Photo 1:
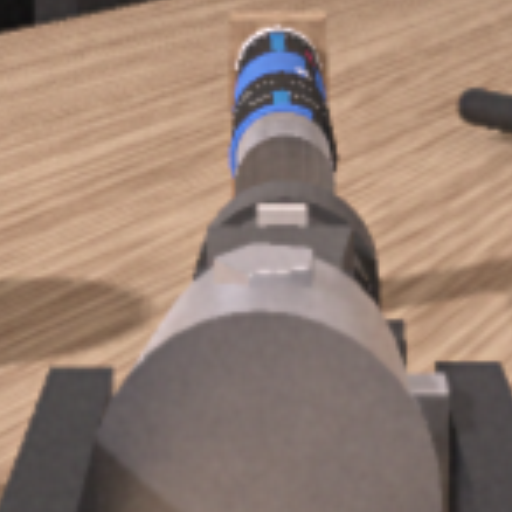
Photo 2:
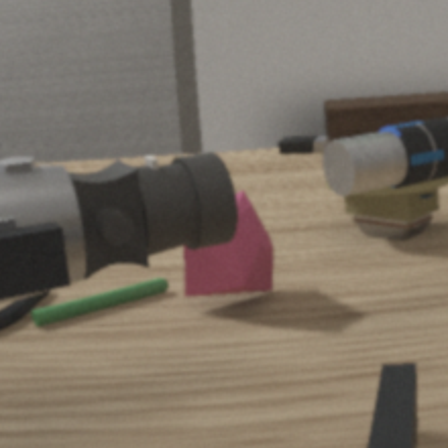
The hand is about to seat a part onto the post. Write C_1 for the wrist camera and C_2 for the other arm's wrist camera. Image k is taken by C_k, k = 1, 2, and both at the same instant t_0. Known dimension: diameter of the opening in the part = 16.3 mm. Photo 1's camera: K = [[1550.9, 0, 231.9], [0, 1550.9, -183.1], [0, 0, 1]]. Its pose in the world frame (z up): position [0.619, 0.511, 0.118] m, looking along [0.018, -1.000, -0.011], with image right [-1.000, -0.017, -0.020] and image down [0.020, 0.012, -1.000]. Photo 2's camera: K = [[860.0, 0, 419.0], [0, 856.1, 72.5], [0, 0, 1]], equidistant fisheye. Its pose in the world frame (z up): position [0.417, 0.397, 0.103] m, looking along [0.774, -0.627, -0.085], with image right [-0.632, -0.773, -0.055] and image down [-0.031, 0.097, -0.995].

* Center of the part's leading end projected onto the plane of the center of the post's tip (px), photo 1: (284, 197)
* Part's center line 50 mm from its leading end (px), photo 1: (272, 420)
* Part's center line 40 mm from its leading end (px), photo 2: (69, 223)
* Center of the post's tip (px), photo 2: (338, 168)
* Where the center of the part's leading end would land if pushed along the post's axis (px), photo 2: (338, 174)
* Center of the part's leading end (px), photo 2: (219, 197)
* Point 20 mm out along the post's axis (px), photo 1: (287, 220)
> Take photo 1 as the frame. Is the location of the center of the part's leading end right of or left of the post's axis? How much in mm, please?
Left, 0.1 mm
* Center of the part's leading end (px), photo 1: (288, 269)
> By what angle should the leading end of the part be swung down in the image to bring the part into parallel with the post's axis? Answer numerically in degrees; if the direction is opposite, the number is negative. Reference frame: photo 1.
0
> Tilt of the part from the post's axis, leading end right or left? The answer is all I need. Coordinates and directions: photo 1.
Right
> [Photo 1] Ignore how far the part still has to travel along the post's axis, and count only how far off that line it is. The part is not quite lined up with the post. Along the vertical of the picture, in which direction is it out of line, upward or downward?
Downward
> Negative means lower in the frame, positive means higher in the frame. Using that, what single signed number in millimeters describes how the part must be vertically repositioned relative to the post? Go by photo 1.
+1.8 mm
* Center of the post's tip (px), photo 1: (285, 185)
